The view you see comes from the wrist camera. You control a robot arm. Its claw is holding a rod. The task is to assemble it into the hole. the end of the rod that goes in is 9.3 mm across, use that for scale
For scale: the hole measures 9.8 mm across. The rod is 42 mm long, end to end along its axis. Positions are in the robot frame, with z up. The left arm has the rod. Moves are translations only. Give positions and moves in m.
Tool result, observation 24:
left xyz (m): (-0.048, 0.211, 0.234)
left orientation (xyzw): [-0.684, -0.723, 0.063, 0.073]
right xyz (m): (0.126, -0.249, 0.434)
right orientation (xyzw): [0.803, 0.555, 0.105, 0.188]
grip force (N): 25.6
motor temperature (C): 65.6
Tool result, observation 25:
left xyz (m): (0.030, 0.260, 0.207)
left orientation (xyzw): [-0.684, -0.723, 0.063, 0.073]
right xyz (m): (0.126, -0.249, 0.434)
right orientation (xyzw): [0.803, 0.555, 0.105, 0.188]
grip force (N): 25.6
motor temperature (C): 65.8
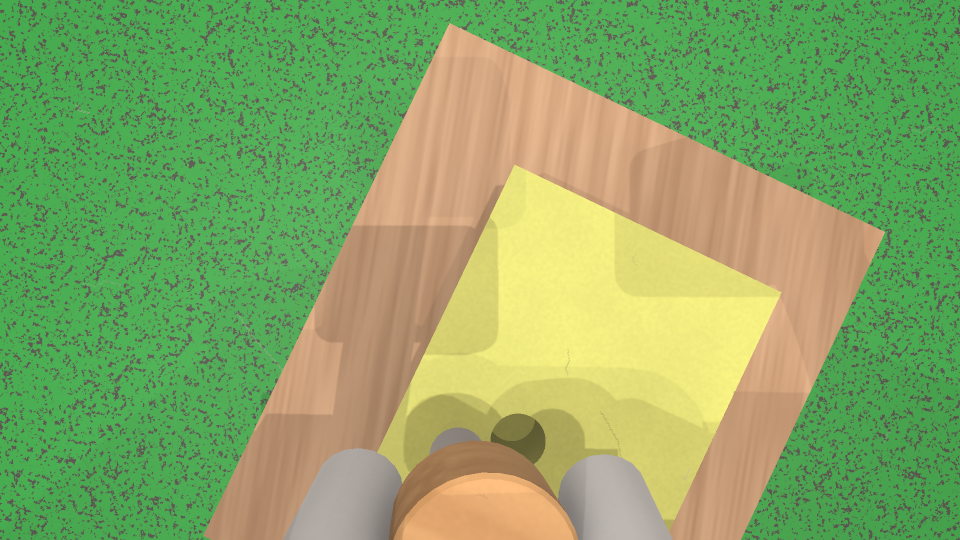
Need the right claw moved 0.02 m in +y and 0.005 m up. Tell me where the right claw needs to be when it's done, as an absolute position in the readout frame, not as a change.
(0.126, -0.229, 0.439)
